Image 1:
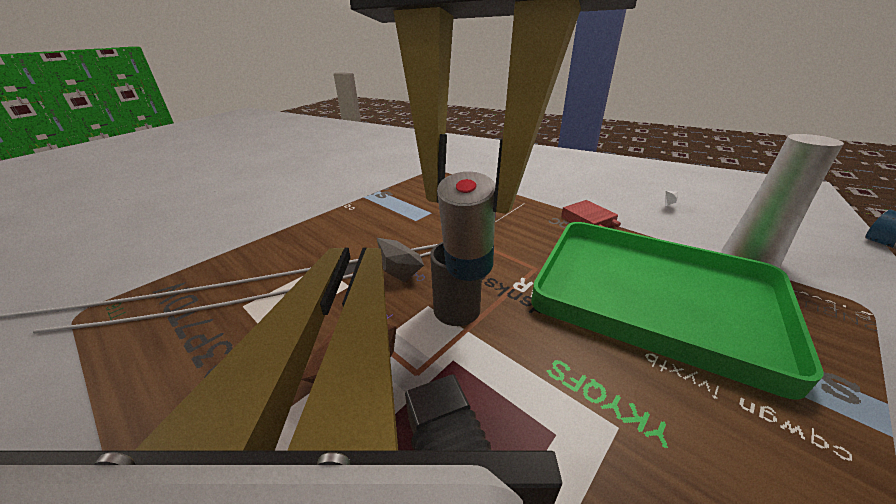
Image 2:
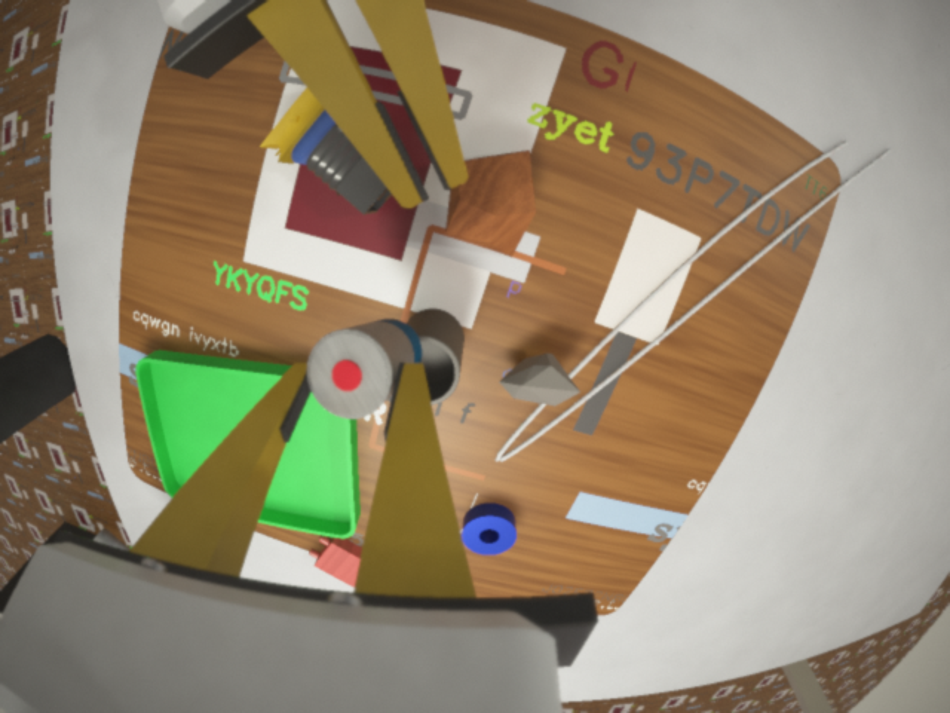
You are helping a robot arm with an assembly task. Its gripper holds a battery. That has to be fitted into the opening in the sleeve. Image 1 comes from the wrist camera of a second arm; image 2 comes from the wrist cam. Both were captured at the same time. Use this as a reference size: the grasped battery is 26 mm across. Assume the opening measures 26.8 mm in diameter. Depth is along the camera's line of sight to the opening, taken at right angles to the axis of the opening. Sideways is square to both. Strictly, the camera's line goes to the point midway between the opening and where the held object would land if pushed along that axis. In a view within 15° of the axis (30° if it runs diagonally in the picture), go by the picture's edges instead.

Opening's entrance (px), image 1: [456, 252]
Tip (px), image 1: [469, 262]
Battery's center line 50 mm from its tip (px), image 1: [466, 187]
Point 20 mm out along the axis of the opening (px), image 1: [456, 222]
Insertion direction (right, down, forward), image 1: [0.02, 0.84, 0.54]
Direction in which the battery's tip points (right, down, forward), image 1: [0.07, 0.71, 0.70]
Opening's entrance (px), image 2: [422, 372]
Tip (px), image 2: [389, 351]
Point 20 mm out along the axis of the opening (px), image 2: [415, 393]
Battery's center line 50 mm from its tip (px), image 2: [347, 375]
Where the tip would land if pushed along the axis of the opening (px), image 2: [391, 349]
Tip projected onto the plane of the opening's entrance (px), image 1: [469, 266]
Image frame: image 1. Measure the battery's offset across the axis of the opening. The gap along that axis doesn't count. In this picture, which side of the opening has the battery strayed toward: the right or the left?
It has strayed toward the right.
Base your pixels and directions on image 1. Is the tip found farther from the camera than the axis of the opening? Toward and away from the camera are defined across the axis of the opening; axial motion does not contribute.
No
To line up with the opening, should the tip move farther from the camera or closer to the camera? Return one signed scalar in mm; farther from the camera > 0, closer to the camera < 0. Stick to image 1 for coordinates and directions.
13.6
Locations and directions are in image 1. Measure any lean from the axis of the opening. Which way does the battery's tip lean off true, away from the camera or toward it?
Away
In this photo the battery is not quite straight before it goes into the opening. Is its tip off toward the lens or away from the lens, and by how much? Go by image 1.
Away from the lens, 12.1°
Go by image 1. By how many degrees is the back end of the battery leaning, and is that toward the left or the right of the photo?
2.5°, toward the left.
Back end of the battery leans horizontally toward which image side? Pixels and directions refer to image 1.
Left
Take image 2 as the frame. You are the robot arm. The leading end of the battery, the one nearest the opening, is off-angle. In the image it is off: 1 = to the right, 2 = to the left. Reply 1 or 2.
1
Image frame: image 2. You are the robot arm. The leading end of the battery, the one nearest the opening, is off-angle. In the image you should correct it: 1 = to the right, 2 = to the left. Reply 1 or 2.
2
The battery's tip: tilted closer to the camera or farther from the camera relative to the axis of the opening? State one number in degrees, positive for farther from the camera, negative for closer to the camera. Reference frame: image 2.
10.0
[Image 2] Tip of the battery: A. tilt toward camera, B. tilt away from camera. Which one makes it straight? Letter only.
A
